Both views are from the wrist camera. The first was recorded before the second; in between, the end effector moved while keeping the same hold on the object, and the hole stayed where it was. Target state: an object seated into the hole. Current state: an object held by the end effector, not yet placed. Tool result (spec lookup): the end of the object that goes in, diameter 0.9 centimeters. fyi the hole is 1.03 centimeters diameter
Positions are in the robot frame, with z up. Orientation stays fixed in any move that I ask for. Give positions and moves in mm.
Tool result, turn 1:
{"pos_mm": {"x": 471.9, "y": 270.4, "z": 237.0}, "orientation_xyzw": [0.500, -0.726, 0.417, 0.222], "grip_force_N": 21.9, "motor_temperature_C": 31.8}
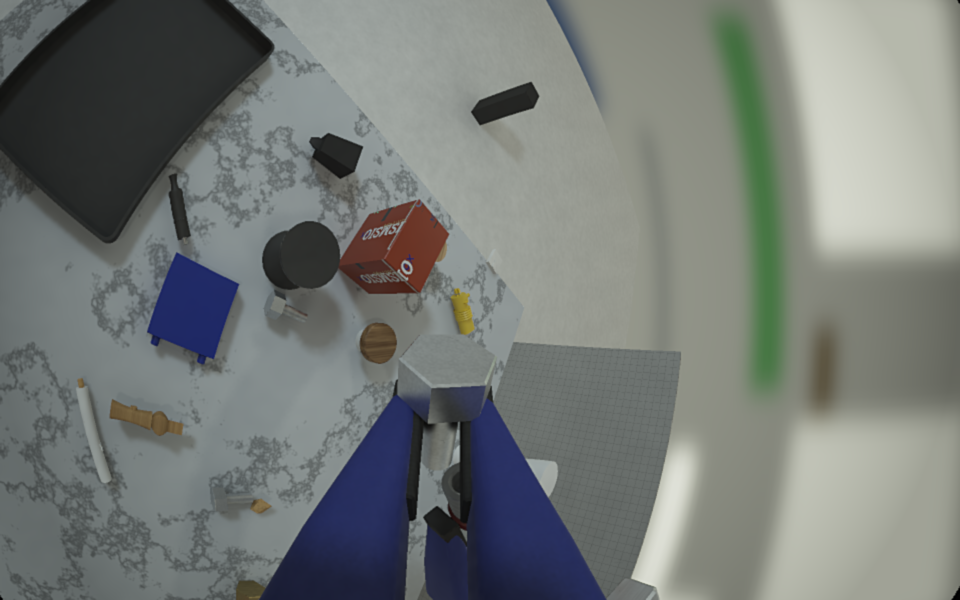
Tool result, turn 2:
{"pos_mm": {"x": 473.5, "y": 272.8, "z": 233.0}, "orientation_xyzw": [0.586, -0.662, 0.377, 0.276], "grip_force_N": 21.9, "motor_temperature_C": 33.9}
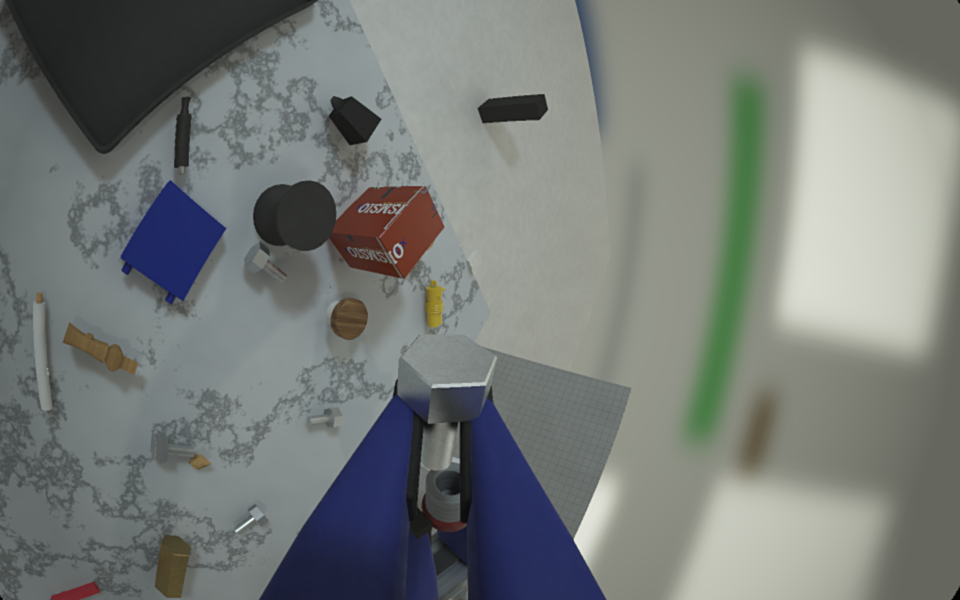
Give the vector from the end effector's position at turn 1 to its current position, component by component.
{"x": 1.6, "y": 2.4, "z": -4.0}
